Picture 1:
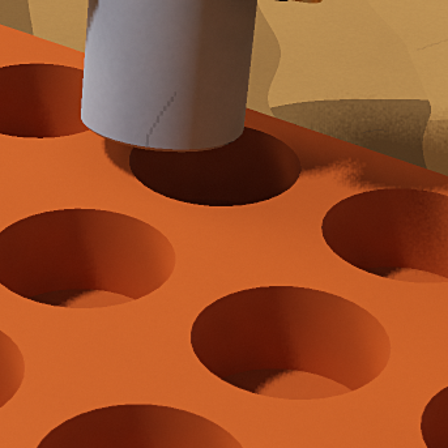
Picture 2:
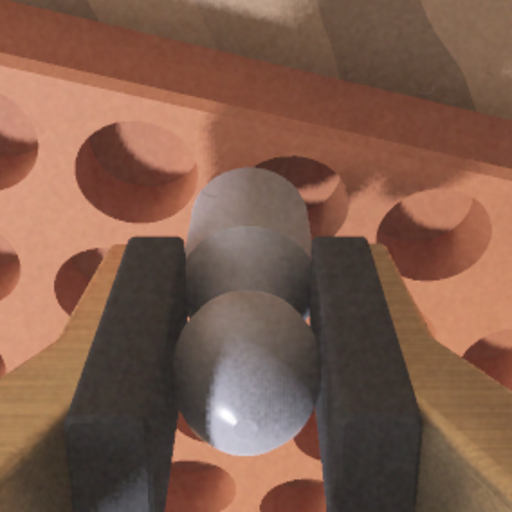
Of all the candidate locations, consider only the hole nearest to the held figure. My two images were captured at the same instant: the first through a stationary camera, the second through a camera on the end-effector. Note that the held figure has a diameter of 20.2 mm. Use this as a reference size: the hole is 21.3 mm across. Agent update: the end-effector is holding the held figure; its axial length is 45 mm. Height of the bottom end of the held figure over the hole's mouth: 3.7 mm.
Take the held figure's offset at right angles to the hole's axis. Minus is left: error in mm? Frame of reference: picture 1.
-7 mm
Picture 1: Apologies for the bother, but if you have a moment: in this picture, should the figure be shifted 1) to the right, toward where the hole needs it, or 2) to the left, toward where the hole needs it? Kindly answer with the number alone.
1
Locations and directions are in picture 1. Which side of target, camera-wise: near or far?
Far.
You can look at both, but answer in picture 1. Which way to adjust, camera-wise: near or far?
Near.
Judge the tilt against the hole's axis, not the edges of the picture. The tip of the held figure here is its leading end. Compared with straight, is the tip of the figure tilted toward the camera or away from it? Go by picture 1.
The tip is tilted 9° toward the camera.
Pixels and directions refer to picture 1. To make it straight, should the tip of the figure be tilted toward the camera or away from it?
The tip should be tilted 9° away from the camera.
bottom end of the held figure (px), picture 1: [162, 125]
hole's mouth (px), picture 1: [214, 162]
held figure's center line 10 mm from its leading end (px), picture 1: [168, 46]
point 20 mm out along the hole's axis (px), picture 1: [223, 12]
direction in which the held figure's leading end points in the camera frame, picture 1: [-0.09, 0.90, 0.44]
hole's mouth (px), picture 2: [289, 206]
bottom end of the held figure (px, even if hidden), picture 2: [249, 219]
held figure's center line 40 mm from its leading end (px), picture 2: [246, 394]
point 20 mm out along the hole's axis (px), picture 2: [296, 288]
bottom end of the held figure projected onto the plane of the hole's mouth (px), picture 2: [249, 206]
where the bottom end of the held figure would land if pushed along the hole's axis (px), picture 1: [160, 151]
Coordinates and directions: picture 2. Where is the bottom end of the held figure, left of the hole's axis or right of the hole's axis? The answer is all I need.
left
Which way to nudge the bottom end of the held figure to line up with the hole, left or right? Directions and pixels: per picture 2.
right
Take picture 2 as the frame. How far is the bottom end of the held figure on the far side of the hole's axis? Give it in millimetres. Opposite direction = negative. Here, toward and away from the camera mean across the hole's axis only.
0
